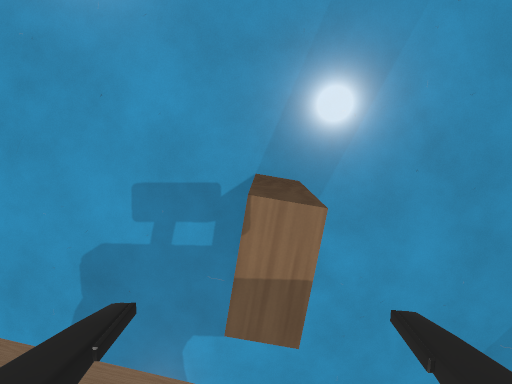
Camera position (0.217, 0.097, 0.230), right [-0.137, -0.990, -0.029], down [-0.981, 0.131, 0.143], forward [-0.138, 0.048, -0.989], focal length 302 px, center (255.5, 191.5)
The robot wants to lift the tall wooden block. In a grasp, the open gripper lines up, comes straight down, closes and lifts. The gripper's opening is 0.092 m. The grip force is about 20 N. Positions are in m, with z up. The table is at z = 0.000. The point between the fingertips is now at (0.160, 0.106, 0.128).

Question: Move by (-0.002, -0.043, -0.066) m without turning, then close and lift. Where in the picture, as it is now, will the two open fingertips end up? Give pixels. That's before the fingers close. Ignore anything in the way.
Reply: (258, 243) and (419, 247)

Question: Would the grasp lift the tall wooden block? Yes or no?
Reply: No

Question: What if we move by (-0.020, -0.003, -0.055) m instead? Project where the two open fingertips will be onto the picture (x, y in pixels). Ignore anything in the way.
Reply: (190, 289) and (356, 294)

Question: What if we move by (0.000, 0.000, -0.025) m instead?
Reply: (159, 279) and (367, 284)

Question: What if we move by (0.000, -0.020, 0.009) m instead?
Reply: (184, 314) and (463, 322)
